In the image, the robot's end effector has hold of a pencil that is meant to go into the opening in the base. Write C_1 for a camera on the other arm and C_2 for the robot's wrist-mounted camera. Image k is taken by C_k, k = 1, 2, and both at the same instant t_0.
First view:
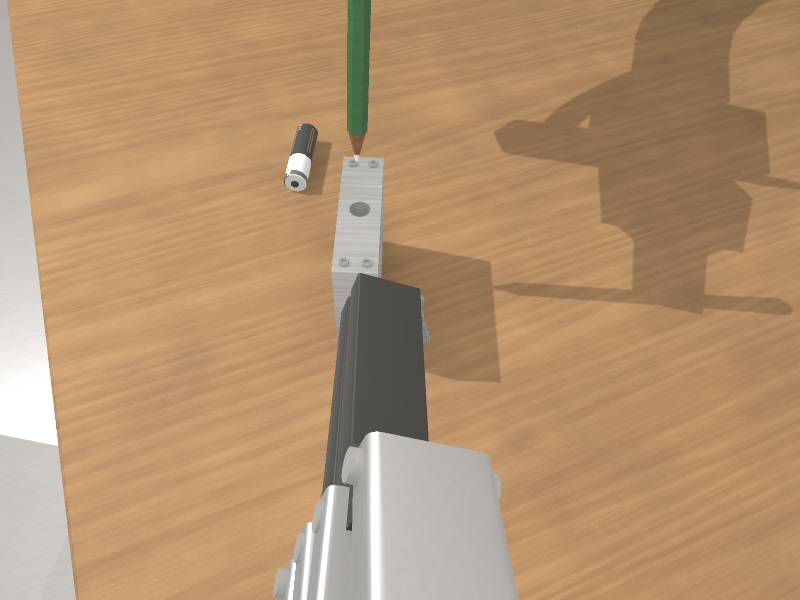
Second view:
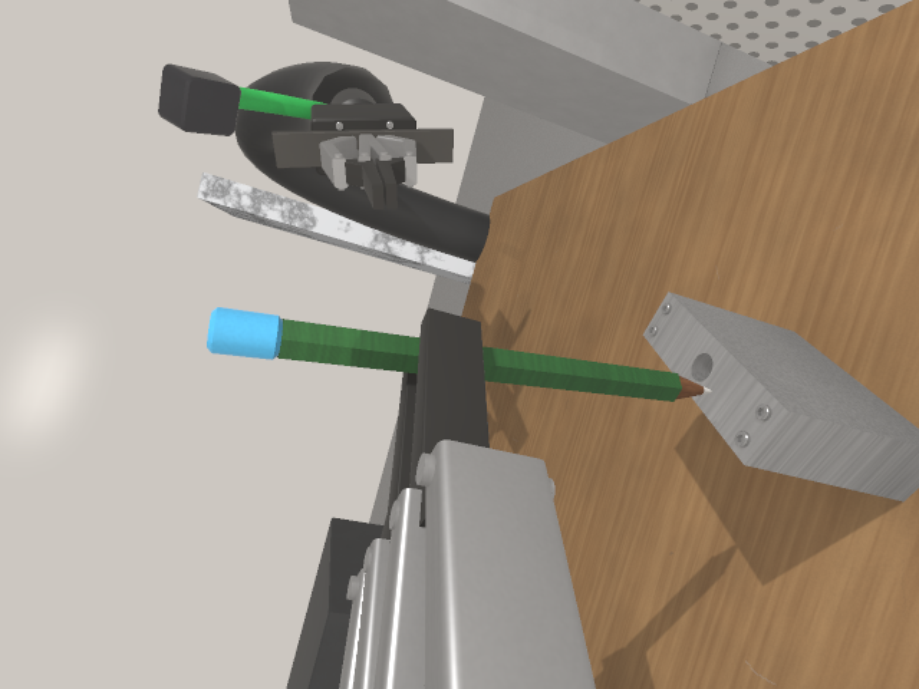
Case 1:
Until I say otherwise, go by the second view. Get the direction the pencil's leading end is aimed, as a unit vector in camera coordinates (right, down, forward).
[0.92, 0.13, 0.38]
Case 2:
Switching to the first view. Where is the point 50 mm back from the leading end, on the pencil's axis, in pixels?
[358, 58]
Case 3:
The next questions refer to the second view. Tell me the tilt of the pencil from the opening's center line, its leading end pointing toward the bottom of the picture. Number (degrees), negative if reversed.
-6
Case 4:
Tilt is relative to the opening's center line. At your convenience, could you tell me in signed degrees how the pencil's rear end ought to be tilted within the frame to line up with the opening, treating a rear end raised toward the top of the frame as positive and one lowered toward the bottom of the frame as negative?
+6°
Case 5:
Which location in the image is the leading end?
[710, 391]
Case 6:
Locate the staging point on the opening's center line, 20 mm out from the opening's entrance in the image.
[652, 353]
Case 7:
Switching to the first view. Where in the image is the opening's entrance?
[359, 209]
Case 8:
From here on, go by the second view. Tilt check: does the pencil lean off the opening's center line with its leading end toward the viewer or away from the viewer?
away
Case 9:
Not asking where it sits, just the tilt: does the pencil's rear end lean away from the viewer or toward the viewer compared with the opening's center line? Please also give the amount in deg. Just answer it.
toward, 8 deg
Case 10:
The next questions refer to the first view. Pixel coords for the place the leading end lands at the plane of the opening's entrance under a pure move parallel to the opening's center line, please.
[357, 178]
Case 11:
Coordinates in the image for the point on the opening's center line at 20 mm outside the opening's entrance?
[358, 177]
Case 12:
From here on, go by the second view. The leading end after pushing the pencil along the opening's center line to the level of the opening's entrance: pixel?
[739, 399]
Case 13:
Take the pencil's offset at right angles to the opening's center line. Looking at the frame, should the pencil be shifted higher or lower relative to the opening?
Higher
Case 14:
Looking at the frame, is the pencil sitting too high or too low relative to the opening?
Too low
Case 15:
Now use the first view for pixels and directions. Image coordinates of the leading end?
[356, 160]
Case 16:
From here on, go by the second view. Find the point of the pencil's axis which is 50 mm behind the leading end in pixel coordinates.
[570, 374]
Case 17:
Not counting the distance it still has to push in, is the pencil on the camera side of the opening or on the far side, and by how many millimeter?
On the camera side, 20.5 mm.
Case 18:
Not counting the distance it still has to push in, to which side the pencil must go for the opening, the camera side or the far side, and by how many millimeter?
To the far side, 20.5 mm.
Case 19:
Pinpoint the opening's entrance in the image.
[701, 367]
